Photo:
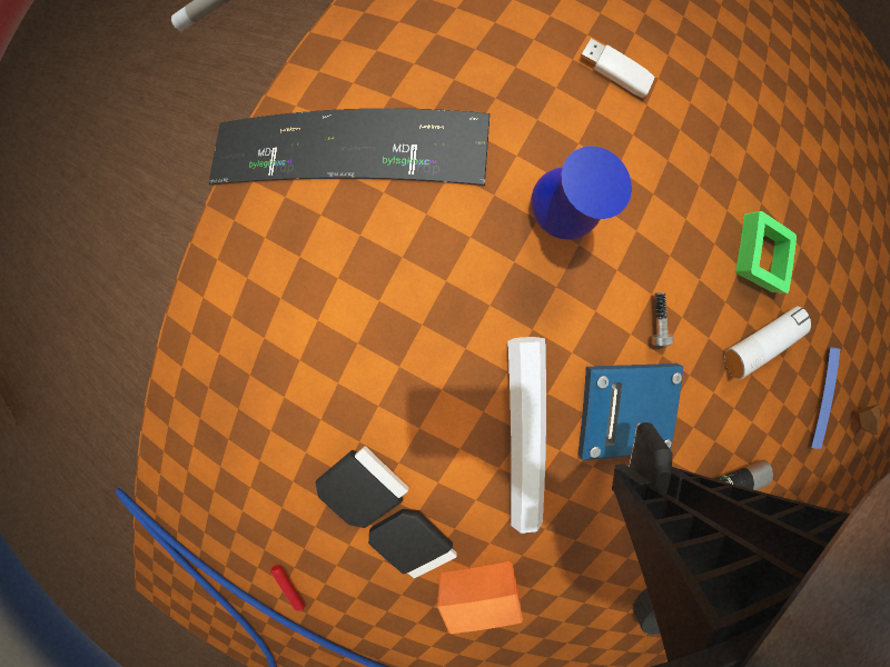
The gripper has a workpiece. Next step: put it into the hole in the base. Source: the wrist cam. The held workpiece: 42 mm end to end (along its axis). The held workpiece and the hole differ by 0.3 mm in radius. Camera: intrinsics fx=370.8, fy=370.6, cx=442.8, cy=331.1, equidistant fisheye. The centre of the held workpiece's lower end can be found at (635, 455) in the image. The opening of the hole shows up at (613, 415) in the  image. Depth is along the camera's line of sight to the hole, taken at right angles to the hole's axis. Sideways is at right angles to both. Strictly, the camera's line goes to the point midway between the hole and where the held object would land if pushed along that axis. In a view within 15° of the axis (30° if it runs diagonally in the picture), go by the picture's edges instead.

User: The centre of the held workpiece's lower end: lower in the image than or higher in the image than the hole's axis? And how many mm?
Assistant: Lower, 6 mm
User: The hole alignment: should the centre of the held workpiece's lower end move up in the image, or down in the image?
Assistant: Up
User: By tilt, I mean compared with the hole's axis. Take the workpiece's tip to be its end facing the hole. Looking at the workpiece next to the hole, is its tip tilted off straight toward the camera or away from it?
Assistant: Its tip is tilted off away from the camera.
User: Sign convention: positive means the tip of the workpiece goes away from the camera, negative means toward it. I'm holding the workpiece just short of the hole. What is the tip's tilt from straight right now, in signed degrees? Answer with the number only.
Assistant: 12
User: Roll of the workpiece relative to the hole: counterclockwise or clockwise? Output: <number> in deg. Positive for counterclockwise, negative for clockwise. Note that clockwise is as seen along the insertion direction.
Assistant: -2
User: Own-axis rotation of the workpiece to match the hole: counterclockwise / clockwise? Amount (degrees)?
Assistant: Counterclockwise, 2 deg
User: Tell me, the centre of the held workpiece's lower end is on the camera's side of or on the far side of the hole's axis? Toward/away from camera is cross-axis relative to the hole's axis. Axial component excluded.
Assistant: Far side
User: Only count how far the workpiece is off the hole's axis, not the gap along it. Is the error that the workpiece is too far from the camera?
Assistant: Yes
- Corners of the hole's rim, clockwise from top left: (612, 382), (622, 382), (614, 445), (604, 446)
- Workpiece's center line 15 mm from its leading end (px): (642, 470)
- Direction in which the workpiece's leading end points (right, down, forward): [0.28, -0.10, 0.95]
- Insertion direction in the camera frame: [0.04, -0.13, 0.99]
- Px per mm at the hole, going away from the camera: 1.7
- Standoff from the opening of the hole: 19 mm
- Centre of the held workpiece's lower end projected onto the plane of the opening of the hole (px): (620, 439)
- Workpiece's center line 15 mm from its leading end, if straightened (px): (650, 471)
